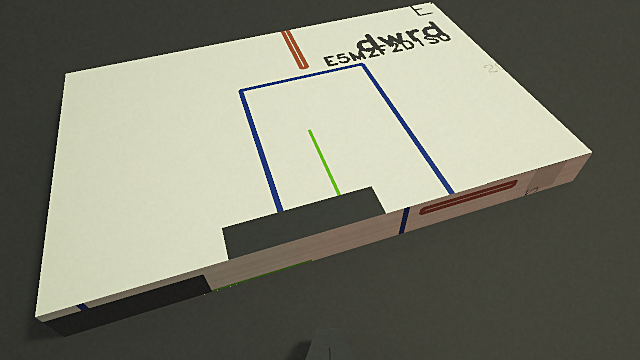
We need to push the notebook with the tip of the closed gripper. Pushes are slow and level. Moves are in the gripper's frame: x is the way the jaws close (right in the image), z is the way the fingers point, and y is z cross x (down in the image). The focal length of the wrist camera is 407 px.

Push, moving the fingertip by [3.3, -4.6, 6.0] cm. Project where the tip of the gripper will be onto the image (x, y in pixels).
[420, 113]

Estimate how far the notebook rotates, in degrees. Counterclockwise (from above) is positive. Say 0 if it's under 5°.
26
